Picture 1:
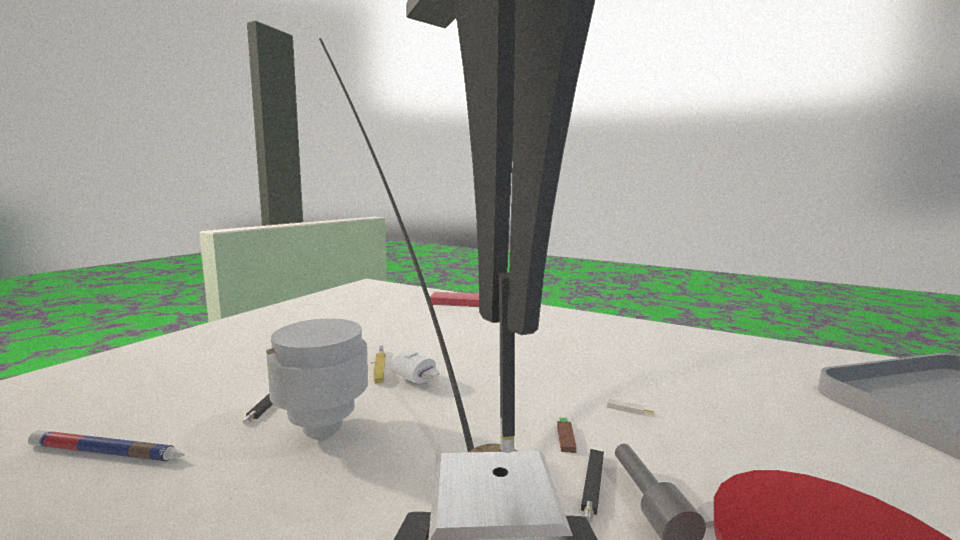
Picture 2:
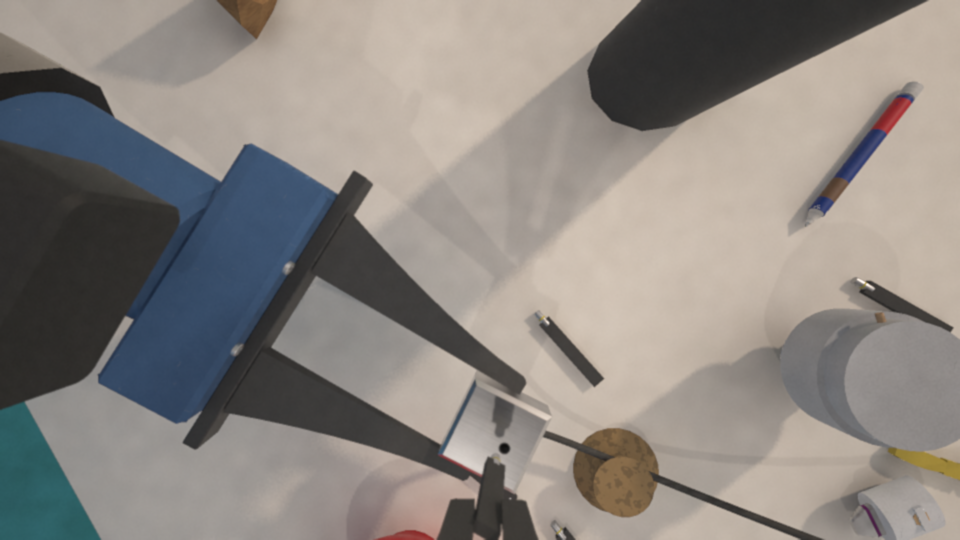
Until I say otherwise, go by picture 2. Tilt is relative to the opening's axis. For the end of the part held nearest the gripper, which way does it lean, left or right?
left

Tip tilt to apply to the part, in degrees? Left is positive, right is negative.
+3°

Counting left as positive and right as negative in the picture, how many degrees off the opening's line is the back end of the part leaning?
3°

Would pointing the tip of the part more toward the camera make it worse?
No

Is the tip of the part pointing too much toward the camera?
No

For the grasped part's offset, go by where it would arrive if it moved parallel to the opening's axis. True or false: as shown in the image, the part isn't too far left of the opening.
False

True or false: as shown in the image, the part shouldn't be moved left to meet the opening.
True
